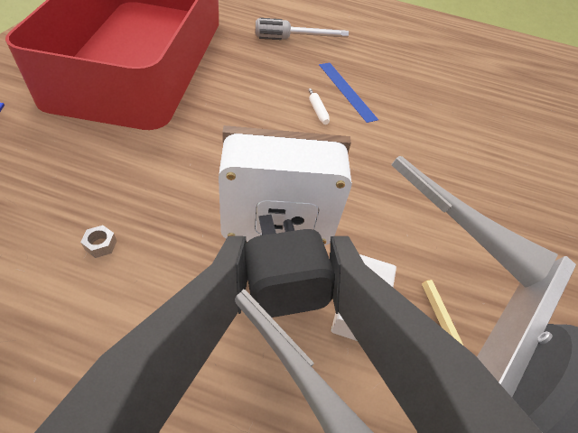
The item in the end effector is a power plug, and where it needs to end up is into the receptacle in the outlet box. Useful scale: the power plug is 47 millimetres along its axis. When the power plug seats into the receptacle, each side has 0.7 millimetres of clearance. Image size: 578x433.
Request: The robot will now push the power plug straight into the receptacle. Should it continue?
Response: No. Tilt the power plug's tail end 11 degrees left and 11 degrees away from the camera, pivoting on its tip. Roll it 6 degrees clockwise, as seen from its tail end. Move the power plug 5.1 mm right and 0.6 mm away from the camera. Then guide it straight in.
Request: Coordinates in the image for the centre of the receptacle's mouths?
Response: [286, 219]
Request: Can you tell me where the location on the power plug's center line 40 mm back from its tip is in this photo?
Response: [291, 286]
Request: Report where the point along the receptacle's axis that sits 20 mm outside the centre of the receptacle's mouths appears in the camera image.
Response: [285, 253]
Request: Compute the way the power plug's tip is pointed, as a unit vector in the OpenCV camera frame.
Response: [-0.19, -0.66, 0.72]
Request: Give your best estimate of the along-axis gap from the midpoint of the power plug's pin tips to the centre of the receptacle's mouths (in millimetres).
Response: 3.1 mm
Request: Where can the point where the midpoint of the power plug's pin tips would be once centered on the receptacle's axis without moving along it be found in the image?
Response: [286, 224]
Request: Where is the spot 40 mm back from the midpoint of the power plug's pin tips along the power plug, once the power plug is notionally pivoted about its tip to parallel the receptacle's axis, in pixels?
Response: [274, 296]
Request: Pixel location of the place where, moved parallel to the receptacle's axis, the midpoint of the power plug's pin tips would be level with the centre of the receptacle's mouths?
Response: [275, 219]
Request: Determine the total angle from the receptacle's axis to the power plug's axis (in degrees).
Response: 15 degrees
